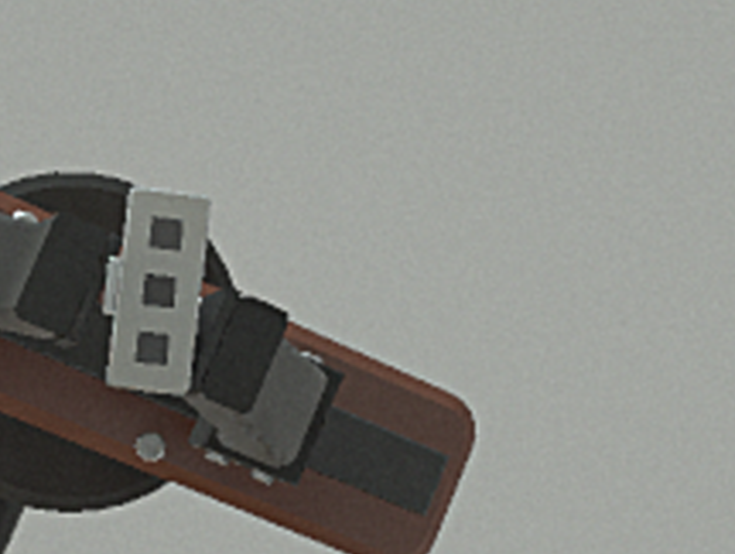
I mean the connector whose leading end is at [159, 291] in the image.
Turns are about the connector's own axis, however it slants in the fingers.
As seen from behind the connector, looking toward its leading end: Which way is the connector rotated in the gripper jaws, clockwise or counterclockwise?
clockwise
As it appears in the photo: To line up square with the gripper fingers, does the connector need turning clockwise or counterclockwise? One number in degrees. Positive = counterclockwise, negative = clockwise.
-17
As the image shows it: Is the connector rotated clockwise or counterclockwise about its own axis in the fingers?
counterclockwise
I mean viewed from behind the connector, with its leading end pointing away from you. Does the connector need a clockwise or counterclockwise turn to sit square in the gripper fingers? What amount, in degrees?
counterclockwise, 17 deg
